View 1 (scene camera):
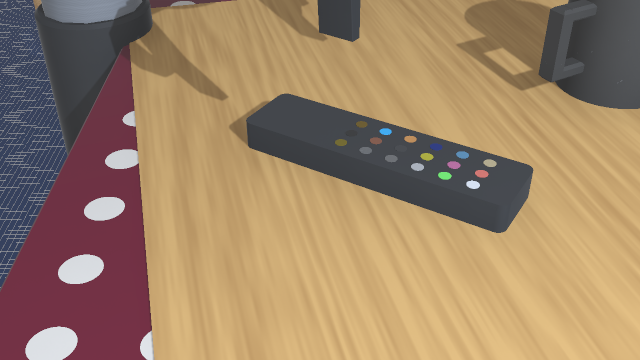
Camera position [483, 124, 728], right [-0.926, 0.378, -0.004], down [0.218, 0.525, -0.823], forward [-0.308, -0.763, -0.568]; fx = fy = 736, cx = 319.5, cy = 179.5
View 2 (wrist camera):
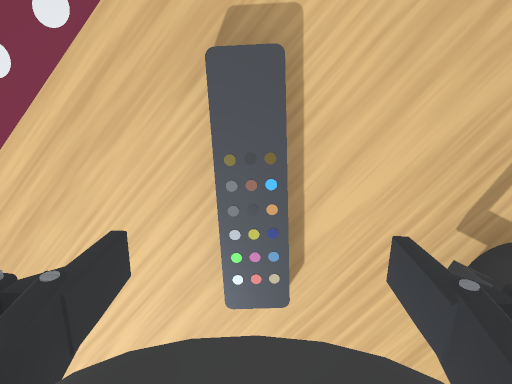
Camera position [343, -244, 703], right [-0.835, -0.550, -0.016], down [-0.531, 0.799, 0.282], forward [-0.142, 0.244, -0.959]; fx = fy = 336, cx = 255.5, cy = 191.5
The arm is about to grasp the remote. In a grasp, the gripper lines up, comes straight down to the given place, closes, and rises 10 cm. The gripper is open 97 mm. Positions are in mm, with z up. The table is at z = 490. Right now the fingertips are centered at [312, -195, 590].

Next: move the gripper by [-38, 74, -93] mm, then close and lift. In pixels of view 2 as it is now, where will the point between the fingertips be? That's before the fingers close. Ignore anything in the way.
[246, 300]

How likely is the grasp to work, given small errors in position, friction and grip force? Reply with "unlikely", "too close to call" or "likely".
likely

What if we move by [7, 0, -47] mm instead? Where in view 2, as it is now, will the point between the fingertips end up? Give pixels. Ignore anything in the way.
[247, 206]

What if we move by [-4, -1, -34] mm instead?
[267, 226]
